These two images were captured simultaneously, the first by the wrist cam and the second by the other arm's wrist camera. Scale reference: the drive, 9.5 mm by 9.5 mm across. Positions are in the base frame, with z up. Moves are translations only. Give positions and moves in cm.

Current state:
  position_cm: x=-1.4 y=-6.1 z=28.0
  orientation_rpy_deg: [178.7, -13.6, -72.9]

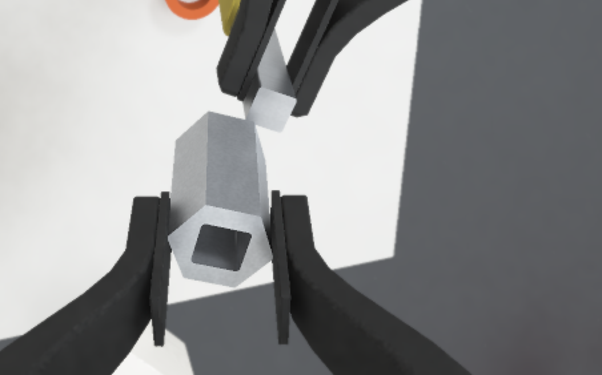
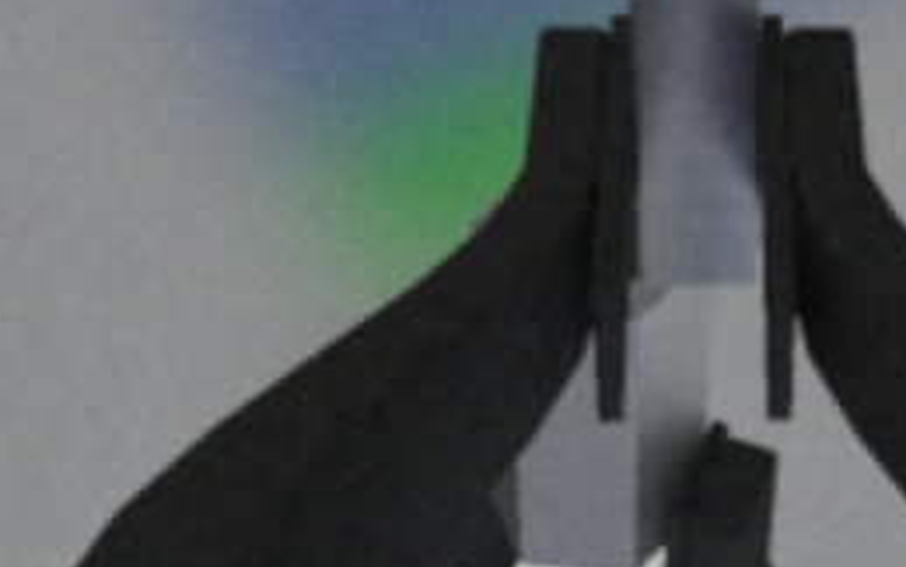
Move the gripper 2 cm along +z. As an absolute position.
x=-1.4 y=-6.1 z=30.0
